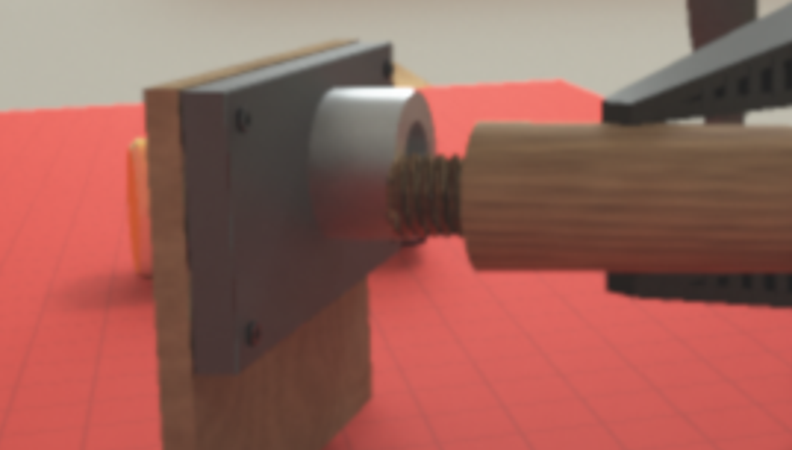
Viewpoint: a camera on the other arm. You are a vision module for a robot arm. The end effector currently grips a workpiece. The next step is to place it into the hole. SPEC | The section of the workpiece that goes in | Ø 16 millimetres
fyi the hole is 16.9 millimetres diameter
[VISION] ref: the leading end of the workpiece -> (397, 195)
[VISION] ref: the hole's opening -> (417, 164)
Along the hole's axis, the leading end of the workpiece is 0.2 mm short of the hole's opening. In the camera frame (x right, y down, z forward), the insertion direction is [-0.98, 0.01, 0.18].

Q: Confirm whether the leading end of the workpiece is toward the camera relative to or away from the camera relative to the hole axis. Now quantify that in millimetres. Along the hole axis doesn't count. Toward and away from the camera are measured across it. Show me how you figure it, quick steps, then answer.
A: Tip at (397, 195), hole at (417, 164)
Gap along the axis ≈ 0.2 mm
Pushed straight in, it lands at (397, 195)
Its miss has a component of 19.4 px toward the camera
Scale that way ≈ 1.57 px/mm
Offset = 19.4 / 1.57 = 12.4 mm
Answer: 12.4 mm toward
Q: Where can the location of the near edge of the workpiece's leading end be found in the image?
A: (385, 195)
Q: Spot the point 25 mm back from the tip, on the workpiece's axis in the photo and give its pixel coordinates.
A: (530, 196)
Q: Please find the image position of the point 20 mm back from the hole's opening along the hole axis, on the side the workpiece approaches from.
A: (518, 165)
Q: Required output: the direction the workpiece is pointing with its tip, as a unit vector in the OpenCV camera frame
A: [-0.98, 0.01, 0.18]
